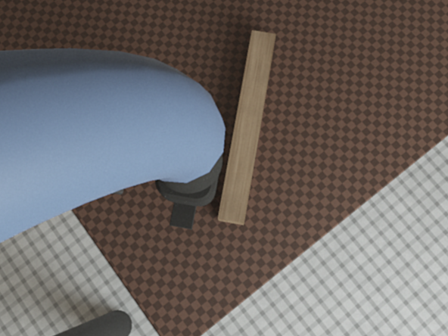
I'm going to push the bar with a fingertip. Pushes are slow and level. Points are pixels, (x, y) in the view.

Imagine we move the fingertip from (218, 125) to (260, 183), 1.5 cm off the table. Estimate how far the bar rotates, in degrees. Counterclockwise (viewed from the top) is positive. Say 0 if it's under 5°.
20
